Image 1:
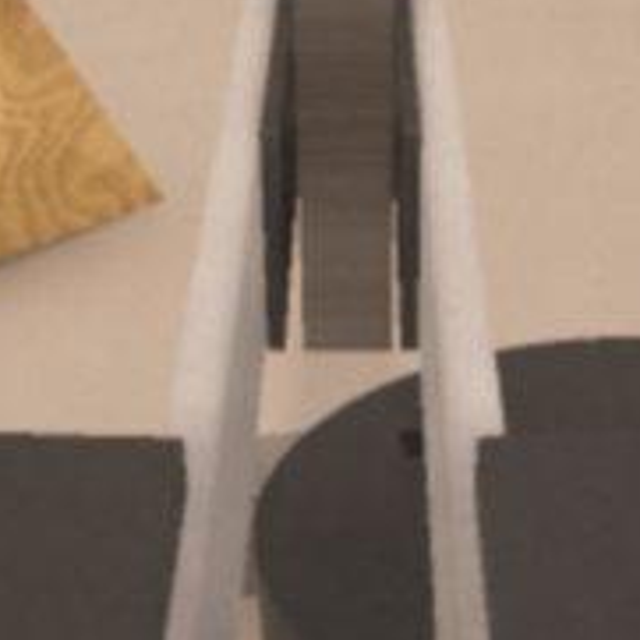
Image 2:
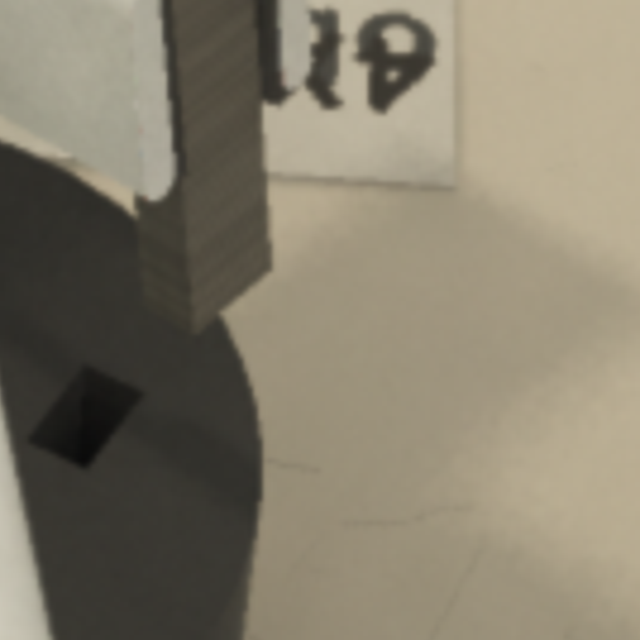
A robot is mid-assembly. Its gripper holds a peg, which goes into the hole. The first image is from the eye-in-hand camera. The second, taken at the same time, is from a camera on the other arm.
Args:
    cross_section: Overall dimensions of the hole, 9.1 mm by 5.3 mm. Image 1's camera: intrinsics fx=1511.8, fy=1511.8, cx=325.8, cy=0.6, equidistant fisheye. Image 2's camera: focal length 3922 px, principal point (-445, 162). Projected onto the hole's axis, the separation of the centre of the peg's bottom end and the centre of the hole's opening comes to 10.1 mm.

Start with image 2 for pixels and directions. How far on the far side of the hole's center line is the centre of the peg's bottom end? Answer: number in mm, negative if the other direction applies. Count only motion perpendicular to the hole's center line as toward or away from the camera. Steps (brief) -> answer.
Image 2: bottom at (208, 287), hole at (85, 416)
Image 1: bottom at (347, 338), hole at (446, 437)
Let g be the gap along the axis, d the offset away from image 2's camera, and s the offset to the right in image 2
s ≈ 8.3 mm
In image 2 it looks 10.5 mm out along the axis: 0.64 g + 0.77 d - 0.02 s = 10.5
In image 1 it looks 10.2 mm out along the axis: 0.87 g - 0.32 d + 0.38 s = 10.2
Solving: g = 10.1 mm, d = 5.5 mm
Final answer: 5.5
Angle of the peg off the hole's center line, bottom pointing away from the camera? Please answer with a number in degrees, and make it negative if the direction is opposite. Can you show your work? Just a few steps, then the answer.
Bottom at (208, 287)
20 mm back along its center line: (192, 91)
If it were straight, that would be at (228, 102)
The difference has a component of 10.1 px away from the camera
At about 9.91 px/mm, that's 10.1 / 9.91 = 1.0 mm
Its rear end leans asin(1.0 / 20) = 3° that way, so its bottom points towards the camera
Final answer: -3
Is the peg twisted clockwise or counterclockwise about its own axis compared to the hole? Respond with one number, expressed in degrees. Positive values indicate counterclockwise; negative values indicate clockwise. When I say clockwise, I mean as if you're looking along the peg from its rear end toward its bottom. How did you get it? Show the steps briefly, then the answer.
Across its bottom, its midline runs from (183, 272) to (234, 302)
Matched to the hole, that would run from (179, 277) to (238, 297)
So it's rolled about 13° clockwise
Final answer: -13
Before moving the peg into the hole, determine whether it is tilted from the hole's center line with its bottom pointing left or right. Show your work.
Bottom at (208, 287)
20 mm back along its center line: (192, 91)
If it were straight, that would be at (228, 102)
The difference has a component of 36.9 px left
At about 14.08 px/mm, that's 36.9 / 14.08 = 2.6 mm
Its rear end leans asin(2.6 / 20) = 7° that way, so its bottom points right
Final answer: Right
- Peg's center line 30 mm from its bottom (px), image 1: (344, 60)
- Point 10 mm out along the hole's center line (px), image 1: (443, 349)
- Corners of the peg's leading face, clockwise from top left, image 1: (303, 324), (391, 324), (392, 352), (302, 352)
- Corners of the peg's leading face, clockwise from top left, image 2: (144, 305), (222, 240), (273, 269), (194, 334)
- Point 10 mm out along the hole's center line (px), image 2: (92, 331)
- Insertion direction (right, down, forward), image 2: [0.05, 0.69, 0.73]
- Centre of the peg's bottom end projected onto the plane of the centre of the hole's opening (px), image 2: (199, 373)
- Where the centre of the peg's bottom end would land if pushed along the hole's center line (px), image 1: (352, 426)
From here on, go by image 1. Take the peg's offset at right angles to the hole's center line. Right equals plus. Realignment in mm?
9.4 mm
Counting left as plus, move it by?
-9.4 mm
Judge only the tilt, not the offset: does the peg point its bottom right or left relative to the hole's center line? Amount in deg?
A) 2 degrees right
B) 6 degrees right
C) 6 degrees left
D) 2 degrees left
D
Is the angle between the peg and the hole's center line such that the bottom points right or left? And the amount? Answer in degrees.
Left, 2 degrees
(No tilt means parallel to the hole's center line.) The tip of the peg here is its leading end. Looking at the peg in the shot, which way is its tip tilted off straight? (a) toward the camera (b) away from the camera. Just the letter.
b
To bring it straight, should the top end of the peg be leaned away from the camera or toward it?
Lean it 8 degrees away from the camera.
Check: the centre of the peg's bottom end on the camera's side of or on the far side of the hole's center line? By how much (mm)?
Far side, 3.2 mm
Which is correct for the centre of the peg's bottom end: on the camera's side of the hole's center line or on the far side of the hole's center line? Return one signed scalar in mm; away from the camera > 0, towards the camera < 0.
3.2
